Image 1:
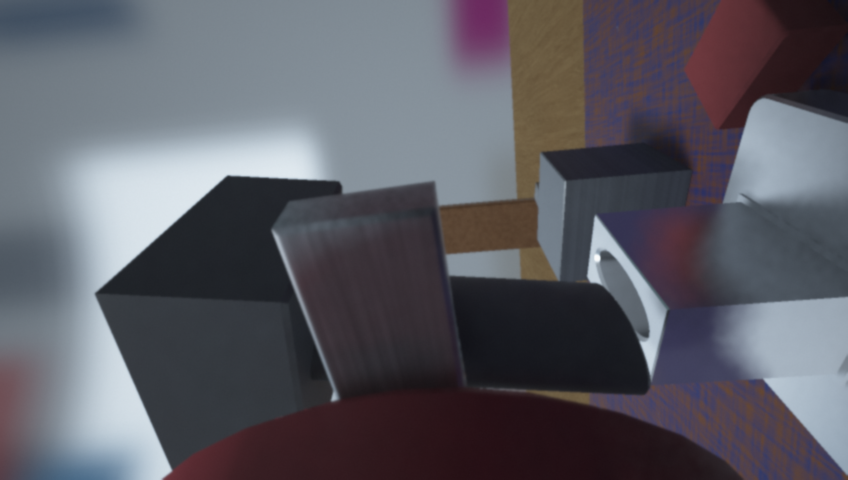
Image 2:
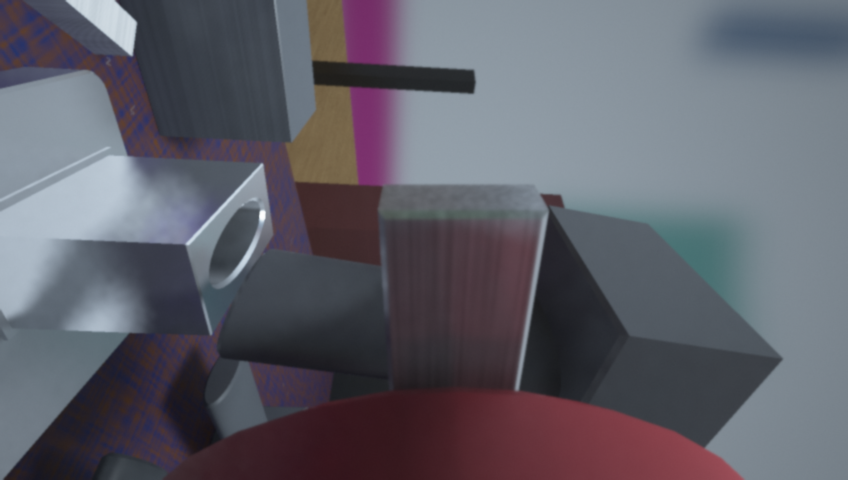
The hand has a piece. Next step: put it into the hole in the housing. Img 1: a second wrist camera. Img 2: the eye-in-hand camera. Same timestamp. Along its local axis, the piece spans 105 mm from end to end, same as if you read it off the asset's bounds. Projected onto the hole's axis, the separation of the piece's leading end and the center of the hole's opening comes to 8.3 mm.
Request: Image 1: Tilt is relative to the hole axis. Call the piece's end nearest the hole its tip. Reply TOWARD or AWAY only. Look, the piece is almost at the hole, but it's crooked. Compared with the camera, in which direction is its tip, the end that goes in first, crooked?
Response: AWAY
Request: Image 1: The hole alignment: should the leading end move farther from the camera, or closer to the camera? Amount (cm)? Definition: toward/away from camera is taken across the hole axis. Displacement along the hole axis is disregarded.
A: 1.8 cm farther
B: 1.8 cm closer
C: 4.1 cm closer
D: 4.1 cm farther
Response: A
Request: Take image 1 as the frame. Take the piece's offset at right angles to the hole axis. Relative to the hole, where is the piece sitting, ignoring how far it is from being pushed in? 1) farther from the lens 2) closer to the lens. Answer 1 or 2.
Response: 2
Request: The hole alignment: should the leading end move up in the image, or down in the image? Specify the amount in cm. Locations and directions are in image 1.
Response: 1.1 cm up
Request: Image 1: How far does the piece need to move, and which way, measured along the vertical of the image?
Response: 11 mm toward the top
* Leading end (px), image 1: [619, 332]
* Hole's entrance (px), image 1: [618, 289]
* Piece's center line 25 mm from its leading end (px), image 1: [520, 327]
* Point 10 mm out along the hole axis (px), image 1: [584, 292]
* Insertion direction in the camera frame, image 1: [1.00, -0.08, -0.05]
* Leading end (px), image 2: [246, 295]
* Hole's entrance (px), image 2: [241, 238]
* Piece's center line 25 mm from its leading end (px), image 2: [351, 311]
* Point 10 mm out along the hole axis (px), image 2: [277, 240]
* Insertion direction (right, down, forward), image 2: [-1.00, -0.05, -0.03]
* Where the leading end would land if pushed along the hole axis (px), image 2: [210, 294]
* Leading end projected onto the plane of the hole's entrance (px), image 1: [653, 329]
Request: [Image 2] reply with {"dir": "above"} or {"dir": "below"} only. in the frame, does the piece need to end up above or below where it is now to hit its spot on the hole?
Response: {"dir": "above"}
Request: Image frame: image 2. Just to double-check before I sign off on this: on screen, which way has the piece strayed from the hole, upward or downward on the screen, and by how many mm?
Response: Downward, 14 mm
